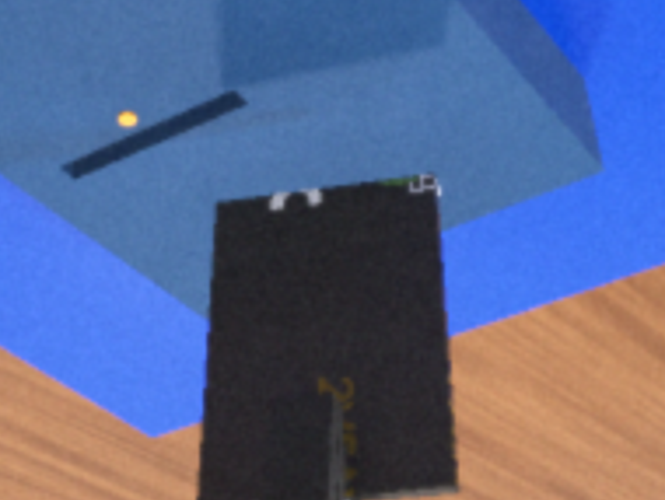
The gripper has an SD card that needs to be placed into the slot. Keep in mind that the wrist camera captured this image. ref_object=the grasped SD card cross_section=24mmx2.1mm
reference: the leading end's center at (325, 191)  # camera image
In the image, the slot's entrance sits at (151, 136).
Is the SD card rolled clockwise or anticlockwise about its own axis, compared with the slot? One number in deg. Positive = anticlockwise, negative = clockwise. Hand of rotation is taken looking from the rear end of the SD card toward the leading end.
-19
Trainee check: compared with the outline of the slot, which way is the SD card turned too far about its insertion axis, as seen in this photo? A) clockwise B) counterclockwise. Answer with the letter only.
A
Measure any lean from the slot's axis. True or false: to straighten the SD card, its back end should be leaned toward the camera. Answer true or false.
true
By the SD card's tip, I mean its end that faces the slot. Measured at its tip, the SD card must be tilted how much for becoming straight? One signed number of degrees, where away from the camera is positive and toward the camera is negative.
+3°
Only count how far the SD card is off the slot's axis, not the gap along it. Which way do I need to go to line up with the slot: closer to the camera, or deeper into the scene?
Deeper into the scene.
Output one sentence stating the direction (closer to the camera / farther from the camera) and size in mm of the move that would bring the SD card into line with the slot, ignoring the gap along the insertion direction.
Move it 3.6 mm farther from the camera.
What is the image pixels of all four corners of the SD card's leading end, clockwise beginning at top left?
(215, 201), (434, 171), (437, 182), (221, 210)
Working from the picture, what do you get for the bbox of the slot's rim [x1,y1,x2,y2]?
[58, 89, 249, 179]
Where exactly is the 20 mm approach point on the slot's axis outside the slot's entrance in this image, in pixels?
(137, 295)
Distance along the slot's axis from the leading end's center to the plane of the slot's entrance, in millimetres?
9.6 mm
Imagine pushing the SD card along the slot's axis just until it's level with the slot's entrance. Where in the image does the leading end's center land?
(323, 119)
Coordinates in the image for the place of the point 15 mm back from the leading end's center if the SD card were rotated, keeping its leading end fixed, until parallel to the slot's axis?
(329, 320)
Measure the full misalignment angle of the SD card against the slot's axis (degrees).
3
